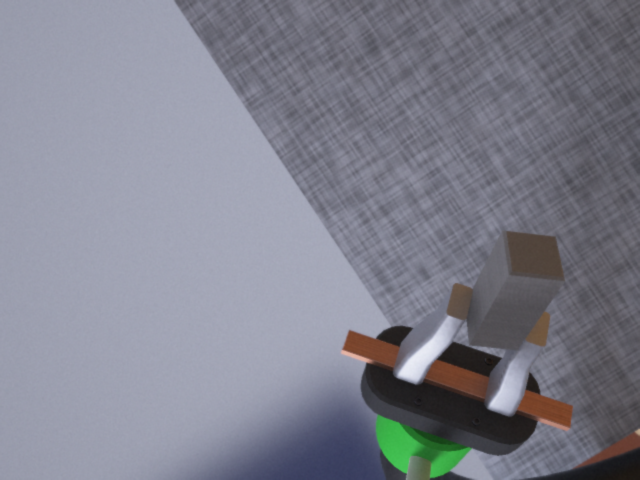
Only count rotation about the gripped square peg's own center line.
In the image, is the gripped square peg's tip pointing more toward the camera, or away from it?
Toward
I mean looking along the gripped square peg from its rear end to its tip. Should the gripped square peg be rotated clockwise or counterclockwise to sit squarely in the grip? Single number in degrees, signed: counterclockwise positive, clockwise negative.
15
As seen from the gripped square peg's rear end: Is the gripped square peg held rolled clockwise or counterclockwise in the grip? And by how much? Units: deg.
15° clockwise
